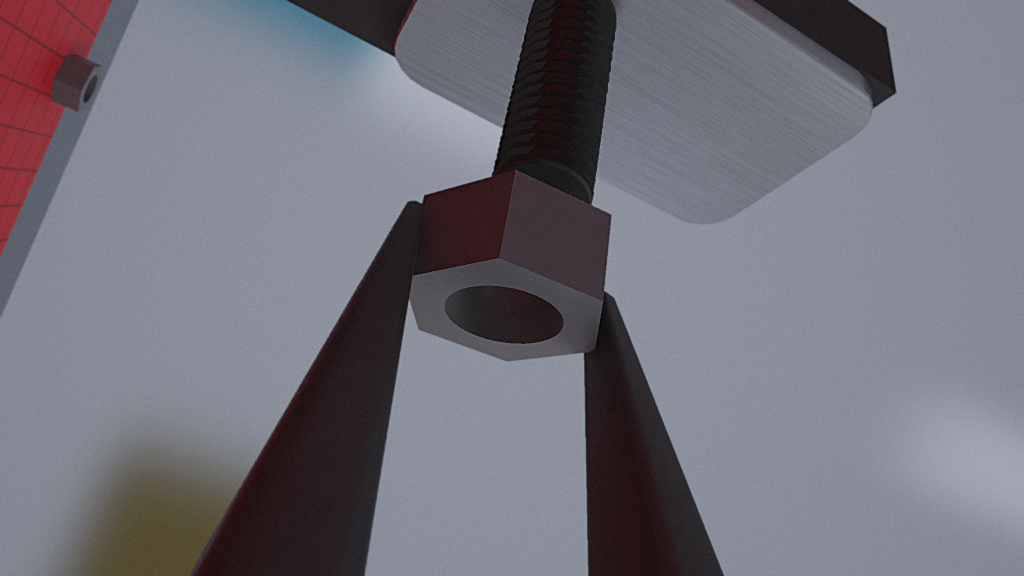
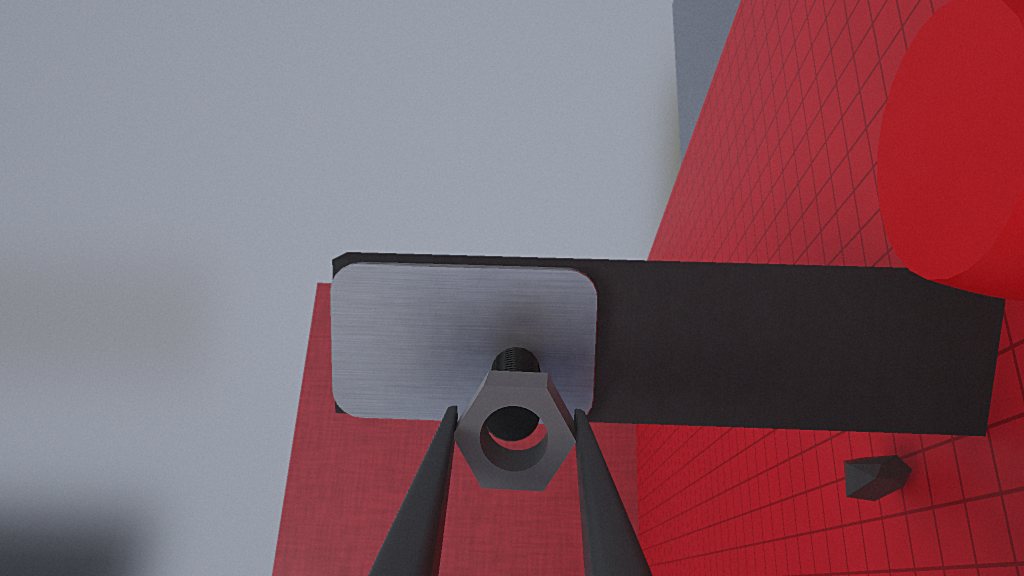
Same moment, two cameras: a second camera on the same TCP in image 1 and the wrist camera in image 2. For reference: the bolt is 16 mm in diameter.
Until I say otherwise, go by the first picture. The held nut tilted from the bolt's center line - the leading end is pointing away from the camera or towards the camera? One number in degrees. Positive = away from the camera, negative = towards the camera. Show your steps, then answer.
If it were straight, the held nut would be seen about 55° from end-on
It's seen about 56° from end-on
Its back end leans 56 - 55 = 1° away from the camera, so its leading end points towards the camera
=> -1
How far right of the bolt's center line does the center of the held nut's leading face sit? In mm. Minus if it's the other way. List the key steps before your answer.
Leading end at [518, 233], bolt at [540, 196]
Gap along the axis ≈ 7.0 mm
Pushed straight on, it lands at [525, 196]
Its miss has a component of 14.5 px left
Scale that way ≈ 6.71 px/mm
Offset = 14.5 / 6.71 = 2.2 mm
=> -2.2
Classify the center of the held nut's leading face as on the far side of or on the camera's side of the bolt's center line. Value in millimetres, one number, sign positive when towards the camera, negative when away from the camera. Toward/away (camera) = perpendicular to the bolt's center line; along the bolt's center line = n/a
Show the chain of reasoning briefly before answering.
The first picture: leading end at [518, 233], bolt at [540, 196]
The second picture: leading end at [517, 419], bolt at [511, 414]
Let g be the gap along the axis, d the offset away from the first picture's camera, and s the offset to the right in the first picture
s ≈ -2.2 mm
In the first picture it looks 5.8 mm out along the axis: 0.78 g + 0.62 d + 0.01 s = 5.8
In the second picture it looks 1.1 mm out along the axis: 0.34 g - 0.83 d + 0.44 s = 1.1
Solving: g = 7.1 mm, d = 0.4 mm
=> -0.4
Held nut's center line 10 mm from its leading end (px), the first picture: [507, 293]
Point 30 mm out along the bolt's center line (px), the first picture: [506, 379]
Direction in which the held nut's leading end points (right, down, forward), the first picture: [0.15, -0.86, 0.49]
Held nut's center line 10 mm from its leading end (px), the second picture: [514, 433]
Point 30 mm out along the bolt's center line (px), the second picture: [505, 461]
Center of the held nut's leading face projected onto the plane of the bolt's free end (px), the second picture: [518, 410]
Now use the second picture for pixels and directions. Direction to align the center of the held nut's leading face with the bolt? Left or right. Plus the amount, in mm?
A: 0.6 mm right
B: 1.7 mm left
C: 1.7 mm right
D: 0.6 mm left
B
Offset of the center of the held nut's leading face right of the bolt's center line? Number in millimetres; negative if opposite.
1.7
